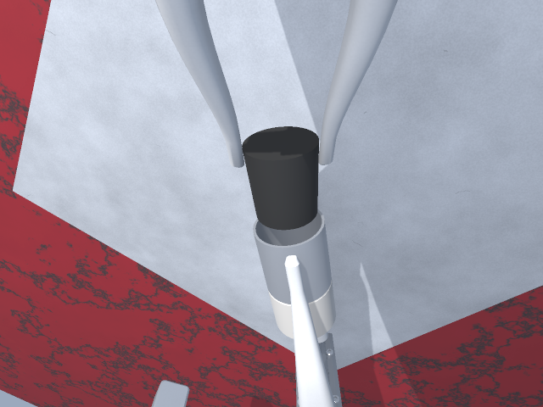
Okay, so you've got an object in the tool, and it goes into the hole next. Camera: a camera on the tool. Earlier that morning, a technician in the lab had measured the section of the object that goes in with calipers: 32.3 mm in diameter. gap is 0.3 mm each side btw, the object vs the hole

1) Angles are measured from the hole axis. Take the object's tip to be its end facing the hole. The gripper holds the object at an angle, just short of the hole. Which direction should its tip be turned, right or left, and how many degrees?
Right, 4.1 degrees

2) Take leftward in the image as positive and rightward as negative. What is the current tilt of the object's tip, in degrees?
4.1°

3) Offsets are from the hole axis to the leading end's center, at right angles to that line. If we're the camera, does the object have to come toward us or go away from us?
toward us

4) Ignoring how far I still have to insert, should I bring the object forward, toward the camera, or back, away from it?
I should bring it forward.

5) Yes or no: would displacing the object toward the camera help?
Yes
